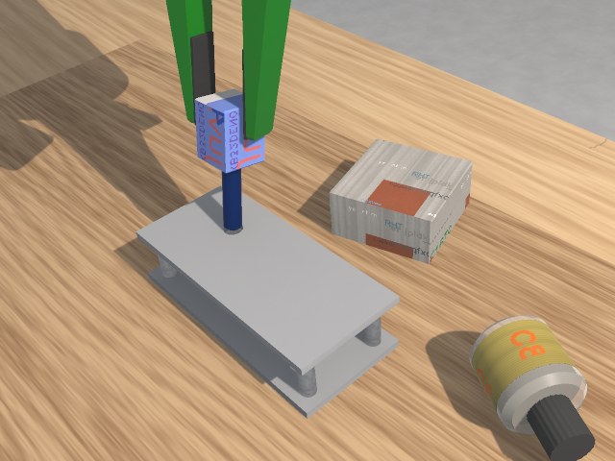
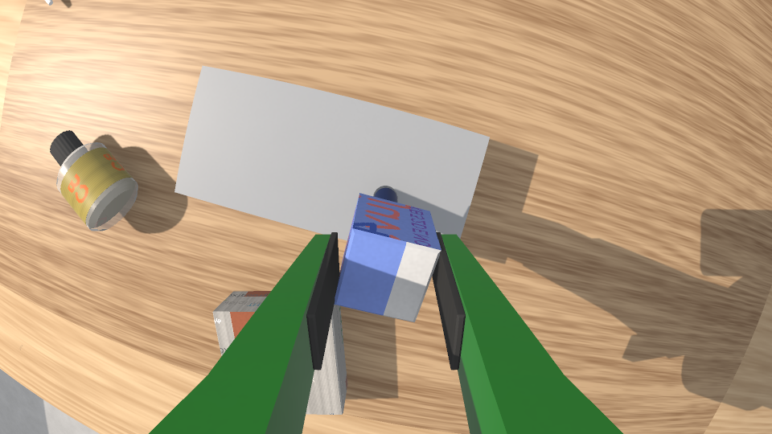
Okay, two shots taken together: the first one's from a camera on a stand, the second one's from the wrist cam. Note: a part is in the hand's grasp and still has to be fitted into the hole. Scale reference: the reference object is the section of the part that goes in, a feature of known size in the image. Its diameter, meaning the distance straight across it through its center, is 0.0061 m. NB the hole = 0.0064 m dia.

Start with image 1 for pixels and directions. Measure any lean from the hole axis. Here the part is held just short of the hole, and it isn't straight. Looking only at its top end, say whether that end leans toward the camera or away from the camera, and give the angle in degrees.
Away from the camera, 8°
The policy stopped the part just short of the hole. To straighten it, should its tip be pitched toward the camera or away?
Its tip should be pitched away from the camera.
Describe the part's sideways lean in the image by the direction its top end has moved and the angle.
Right, 8°
